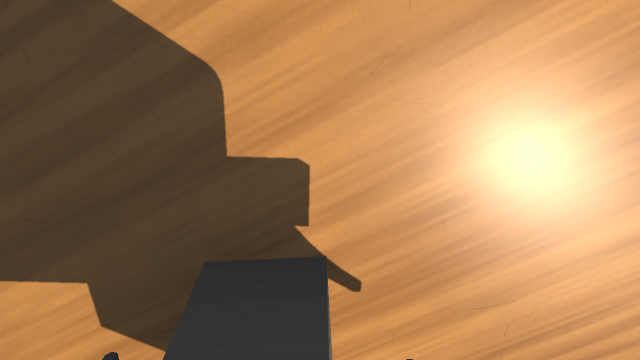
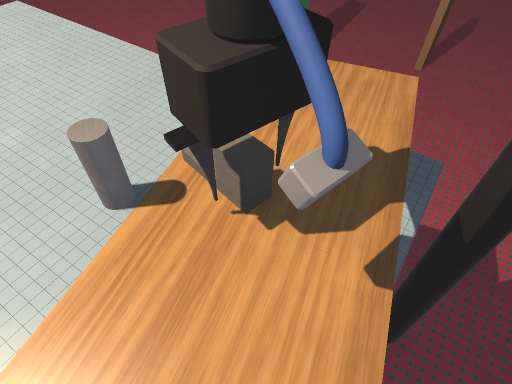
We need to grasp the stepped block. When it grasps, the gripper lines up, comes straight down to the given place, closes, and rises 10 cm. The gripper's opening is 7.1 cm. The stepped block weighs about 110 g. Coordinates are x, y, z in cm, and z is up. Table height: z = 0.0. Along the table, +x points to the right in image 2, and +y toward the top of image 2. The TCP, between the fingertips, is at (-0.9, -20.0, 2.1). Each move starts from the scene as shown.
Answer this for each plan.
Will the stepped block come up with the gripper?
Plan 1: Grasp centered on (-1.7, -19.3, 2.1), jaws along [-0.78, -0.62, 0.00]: Yes
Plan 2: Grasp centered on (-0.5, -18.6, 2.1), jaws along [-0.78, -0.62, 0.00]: Yes
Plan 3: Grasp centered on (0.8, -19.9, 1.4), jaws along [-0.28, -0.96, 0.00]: No
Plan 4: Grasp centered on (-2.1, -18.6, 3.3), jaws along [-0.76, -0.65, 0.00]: Yes
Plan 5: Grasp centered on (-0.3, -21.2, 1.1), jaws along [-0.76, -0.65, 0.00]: Yes
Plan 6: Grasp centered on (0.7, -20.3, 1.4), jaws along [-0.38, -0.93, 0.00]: No
